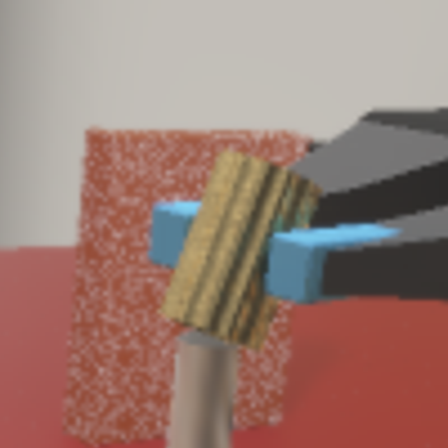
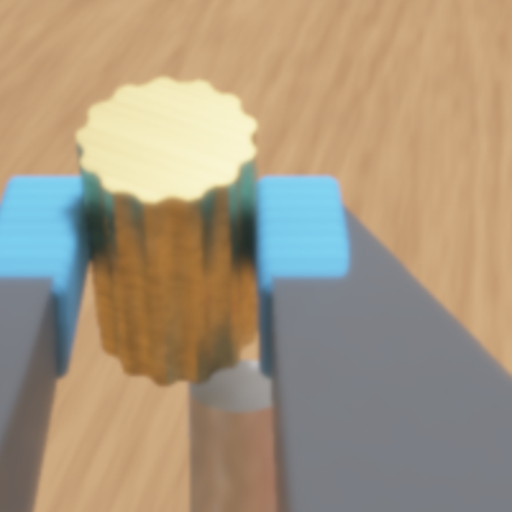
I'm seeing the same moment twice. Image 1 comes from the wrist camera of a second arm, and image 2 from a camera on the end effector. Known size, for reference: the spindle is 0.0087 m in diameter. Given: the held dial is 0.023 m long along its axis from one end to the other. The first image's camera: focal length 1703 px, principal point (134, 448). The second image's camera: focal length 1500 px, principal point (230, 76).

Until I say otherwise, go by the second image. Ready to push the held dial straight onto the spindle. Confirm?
No. Tilt the held dial's top 22° to the far side, pivoting on its lower end. Shift the held dial 5.3 mm right and 6.2 mm to the near side. Then push it straight on.
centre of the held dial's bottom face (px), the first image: (210, 333)
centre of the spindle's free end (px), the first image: (209, 339)
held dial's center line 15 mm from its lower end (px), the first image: (250, 225)
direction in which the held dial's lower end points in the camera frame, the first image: [-0.35, 0.93, 0.03]
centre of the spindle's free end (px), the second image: (238, 384)
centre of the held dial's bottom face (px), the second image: (178, 322)
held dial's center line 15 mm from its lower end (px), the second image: (170, 203)
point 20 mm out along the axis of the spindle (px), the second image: (239, 170)
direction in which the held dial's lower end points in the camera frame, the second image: [0.02, 0.76, 0.65]
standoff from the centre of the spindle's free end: 2.8 mm
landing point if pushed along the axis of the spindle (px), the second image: (178, 349)
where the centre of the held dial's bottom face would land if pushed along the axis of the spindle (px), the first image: (207, 354)

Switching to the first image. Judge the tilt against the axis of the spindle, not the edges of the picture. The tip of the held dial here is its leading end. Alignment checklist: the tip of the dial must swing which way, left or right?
right

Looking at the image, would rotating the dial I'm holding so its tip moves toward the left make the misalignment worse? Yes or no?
Yes
